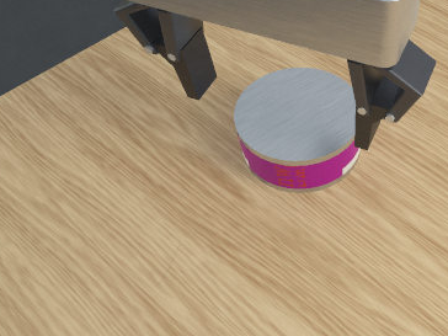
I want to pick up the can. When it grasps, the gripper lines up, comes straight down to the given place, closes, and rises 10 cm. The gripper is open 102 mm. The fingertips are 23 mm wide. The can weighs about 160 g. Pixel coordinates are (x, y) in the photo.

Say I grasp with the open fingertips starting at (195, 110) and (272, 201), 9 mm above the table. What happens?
A finger catches its edge, and pushes it aside.
